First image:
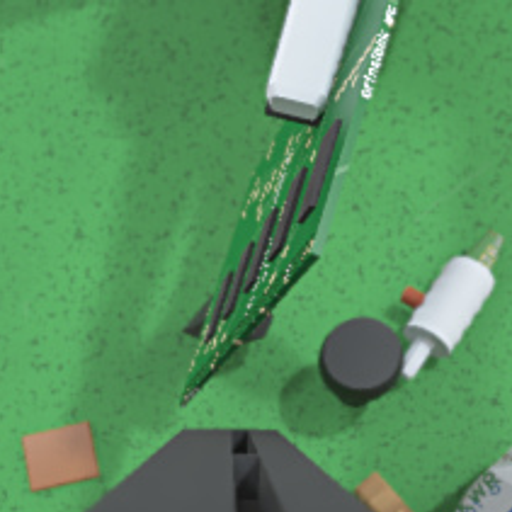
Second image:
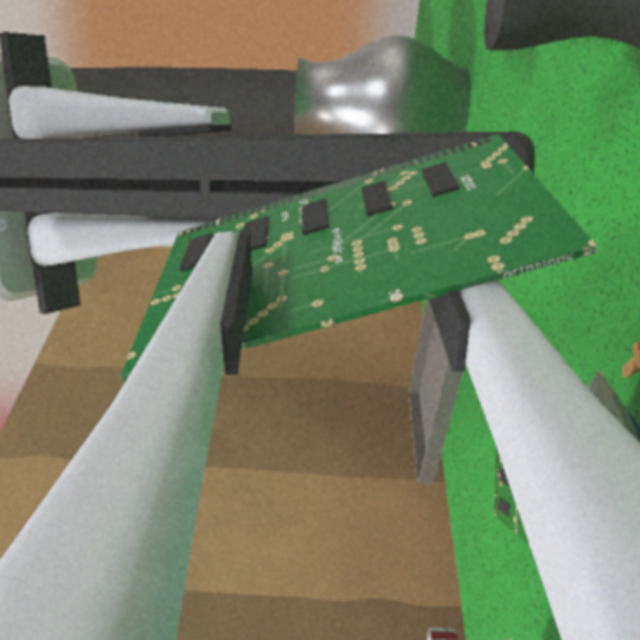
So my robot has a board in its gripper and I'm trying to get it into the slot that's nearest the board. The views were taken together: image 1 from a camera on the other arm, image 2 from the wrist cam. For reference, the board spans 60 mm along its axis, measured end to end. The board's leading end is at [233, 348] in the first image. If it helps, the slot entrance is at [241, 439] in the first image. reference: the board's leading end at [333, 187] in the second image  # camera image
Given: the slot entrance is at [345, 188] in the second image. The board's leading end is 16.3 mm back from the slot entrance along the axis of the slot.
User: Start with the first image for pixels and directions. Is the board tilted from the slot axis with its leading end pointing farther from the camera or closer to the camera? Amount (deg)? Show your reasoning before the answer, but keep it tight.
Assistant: If it were straight, the board would be seen about 92° from end-on
It's seen about 113° from end-on
Its tail end leans 113 - 92 = 21° farther from the camera, so its leading end points closer to the camera
So: 21° closer
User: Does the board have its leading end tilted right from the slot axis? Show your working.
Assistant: Leading end at [233, 348]
30 mm back along its center line: [278, 203]
If it were straight, that would be at [237, 173]
The difference has a component of 43.2 px right
At about 5.5 px/mm, that's 43.2 / 5.5 = 7.9 mm
Its tail end leans asin(7.9 / 30) = 15° that way, so its leading end points left
So: no
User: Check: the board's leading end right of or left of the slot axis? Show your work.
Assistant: Leading end at [233, 348], slot at [241, 439]
Gap along the axis ≈ 16.3 mm
Pushed straight in, it lands at [231, 438]
Its miss has a component of 10.8 px left
Scale that way ≈ 5.39 px/mm
Offset = 10.8 / 5.39 = 2.0 mm
So: left
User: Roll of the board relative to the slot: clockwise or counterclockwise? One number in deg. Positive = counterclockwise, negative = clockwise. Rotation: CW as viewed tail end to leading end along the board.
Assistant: 14
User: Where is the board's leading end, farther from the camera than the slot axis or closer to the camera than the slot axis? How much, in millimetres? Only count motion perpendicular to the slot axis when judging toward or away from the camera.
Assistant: 2.3 mm farther
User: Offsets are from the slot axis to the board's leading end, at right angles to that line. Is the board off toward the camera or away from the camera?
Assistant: away from the camera
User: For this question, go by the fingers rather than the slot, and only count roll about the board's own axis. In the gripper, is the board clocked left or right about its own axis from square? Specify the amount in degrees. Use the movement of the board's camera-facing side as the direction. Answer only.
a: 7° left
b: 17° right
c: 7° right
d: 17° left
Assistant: b
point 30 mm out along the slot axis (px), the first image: [246, 268]
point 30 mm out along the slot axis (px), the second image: [303, 201]
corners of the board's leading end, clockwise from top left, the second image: [185, 229], [489, 136], [491, 142], [187, 234]
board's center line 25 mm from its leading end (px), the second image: [337, 230]
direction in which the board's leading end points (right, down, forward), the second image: [-0.01, -0.48, 0.88]
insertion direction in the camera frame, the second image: [0.36, -0.22, 0.91]
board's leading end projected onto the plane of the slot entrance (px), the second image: [353, 181]
